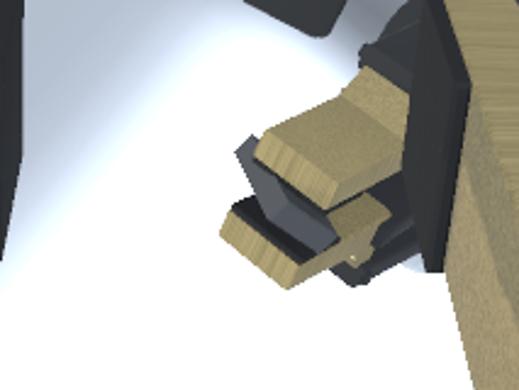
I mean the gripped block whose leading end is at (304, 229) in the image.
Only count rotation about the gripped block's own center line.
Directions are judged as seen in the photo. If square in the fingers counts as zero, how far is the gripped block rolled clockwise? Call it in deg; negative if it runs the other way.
25

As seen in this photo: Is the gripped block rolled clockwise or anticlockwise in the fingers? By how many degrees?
25° clockwise

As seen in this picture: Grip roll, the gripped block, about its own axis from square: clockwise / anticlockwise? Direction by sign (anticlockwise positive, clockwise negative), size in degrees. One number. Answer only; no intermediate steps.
-25

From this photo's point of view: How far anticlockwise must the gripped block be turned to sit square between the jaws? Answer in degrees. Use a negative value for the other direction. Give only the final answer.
25
